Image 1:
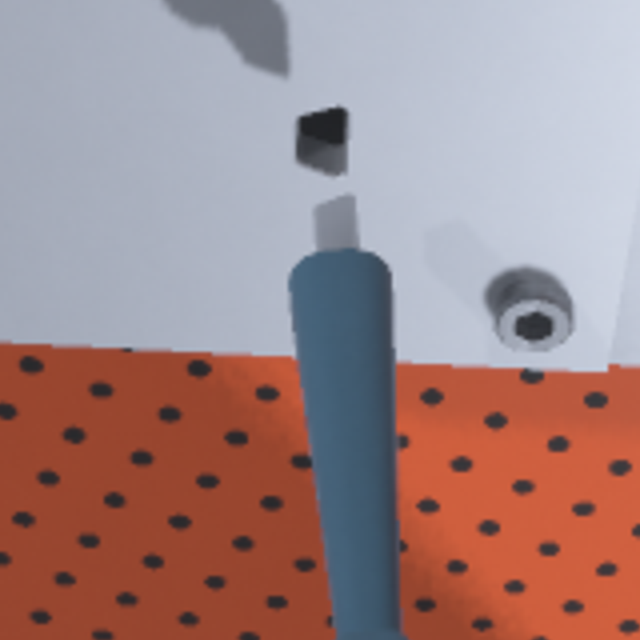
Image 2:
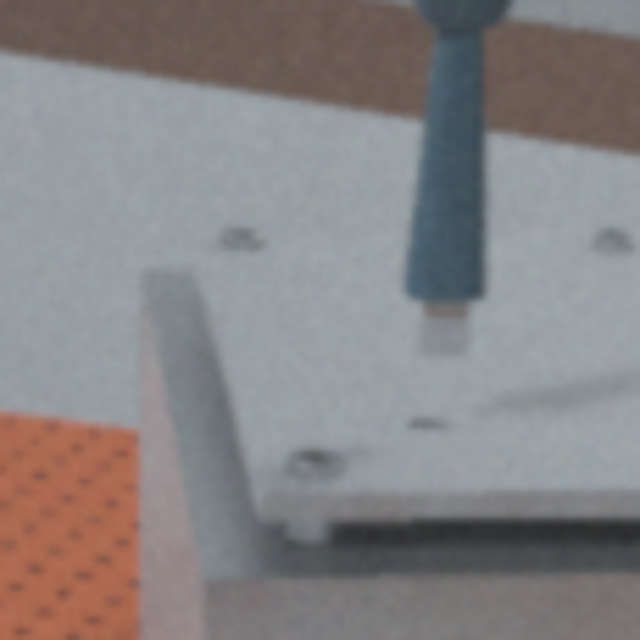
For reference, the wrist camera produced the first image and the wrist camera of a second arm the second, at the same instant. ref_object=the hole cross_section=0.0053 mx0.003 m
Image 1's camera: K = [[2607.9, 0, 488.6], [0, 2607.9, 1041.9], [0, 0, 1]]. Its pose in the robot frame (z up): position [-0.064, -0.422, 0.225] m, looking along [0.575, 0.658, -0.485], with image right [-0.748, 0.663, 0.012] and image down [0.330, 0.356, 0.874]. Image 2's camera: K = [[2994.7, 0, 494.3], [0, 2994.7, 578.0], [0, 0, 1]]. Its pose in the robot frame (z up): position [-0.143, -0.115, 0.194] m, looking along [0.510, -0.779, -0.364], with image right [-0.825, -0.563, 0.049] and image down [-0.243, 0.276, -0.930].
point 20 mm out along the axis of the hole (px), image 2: (437, 224)
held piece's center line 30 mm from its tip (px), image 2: (458, 49)
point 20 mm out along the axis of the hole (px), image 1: (314, 391)
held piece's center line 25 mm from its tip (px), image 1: (362, 558)
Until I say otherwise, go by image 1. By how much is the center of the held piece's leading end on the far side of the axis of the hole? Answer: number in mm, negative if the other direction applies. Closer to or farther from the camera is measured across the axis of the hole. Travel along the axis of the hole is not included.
-1
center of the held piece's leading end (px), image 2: (441, 351)
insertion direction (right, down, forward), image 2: [-0.05, 0.93, 0.36]
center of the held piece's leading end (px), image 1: (335, 224)
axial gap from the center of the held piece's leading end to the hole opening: 8 mm
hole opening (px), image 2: (428, 423)
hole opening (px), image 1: (321, 142)
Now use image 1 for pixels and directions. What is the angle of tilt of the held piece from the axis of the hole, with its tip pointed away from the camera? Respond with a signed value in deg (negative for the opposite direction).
0
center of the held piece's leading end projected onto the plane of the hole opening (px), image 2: (438, 426)
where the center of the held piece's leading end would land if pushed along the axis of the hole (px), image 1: (337, 133)
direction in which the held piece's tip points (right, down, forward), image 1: [-0.09, -0.87, 0.48]
